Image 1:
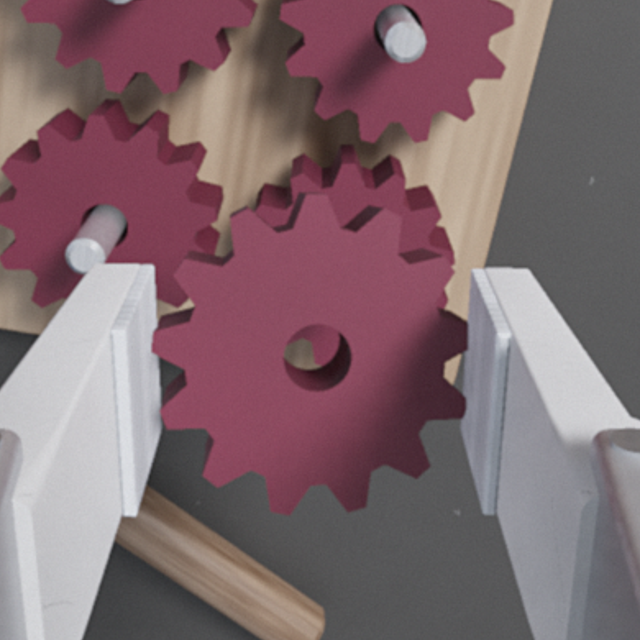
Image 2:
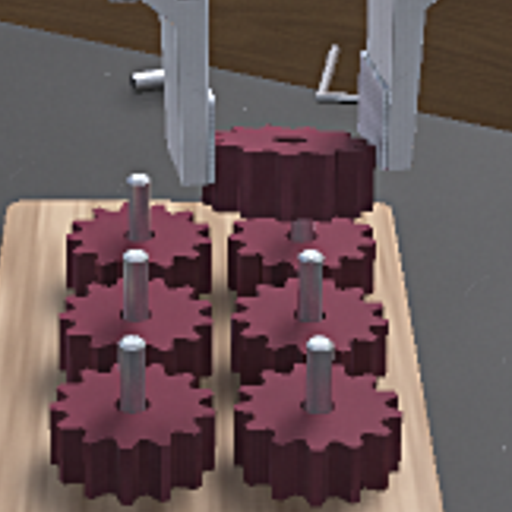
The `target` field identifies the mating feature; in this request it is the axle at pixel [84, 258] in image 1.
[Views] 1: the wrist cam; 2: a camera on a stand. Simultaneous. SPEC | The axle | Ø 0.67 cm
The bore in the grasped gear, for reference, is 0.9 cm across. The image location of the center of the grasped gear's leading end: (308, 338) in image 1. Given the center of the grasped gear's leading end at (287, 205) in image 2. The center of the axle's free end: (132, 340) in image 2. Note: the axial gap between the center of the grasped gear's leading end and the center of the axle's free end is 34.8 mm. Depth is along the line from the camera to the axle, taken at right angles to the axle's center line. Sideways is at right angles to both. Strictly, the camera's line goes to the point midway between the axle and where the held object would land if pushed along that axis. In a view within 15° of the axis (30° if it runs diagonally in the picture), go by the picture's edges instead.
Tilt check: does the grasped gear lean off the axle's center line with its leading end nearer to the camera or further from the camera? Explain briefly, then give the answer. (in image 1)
Leading end at (308, 338)
10 mm back along its center line: (314, 350)
If it were straight, that would be at (308, 367)
The difference has a component of 17.8 px nearer to the camera
At about 6.72 px/mm, that's 17.8 / 6.72 = 2.6 mm
Its rear end leans asin(2.6 / 10) = 15° that way, so its leading end points further from the camera
Answer: Further

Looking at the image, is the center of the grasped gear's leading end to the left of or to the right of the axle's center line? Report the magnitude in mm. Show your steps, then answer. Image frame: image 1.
Leading end at (308, 338), axle at (84, 258)
Gap along the axis ≈ 34.8 mm
Pushed straight on, it lands at (310, 260)
Its miss has a component of 215.8 px to the right
Scale that way ≈ 5.78 px/mm
Offset = 215.8 / 5.78 = 37.3 mm
Answer: Right, 37.3 mm
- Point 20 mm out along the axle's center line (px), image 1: (57, 300)
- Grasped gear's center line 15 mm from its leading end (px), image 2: (289, 146)
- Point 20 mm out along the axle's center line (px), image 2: (131, 270)
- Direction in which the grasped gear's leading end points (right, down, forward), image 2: [-0.03, 0.99, 0.14]
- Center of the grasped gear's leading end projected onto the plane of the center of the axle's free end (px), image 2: (284, 327)
